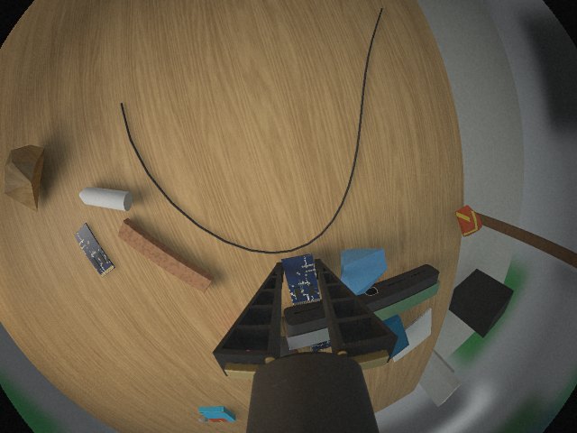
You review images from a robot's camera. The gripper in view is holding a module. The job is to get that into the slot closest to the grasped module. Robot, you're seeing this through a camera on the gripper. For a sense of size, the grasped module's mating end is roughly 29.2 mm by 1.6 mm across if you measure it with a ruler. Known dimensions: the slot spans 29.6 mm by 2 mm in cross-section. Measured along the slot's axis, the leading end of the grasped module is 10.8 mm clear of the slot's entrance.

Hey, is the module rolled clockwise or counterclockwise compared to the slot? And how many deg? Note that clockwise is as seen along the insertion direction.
clockwise, 12.4°
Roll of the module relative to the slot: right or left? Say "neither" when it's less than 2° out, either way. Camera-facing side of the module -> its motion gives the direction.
left
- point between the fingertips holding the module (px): (298,265)
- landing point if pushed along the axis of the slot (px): (307,310)
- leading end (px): (306,303)
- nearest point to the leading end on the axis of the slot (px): (306,303)
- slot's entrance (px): (307,310)
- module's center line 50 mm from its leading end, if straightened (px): (304,263)
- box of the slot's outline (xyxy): [293, 306, 320, 313]
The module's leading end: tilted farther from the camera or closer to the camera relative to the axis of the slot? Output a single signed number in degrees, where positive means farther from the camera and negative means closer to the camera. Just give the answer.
0.3
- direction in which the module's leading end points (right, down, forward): [0.21, 0.93, 0.29]
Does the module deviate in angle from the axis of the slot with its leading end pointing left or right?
right
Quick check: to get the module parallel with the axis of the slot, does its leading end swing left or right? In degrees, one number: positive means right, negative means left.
-6.4
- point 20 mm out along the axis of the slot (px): (306,296)
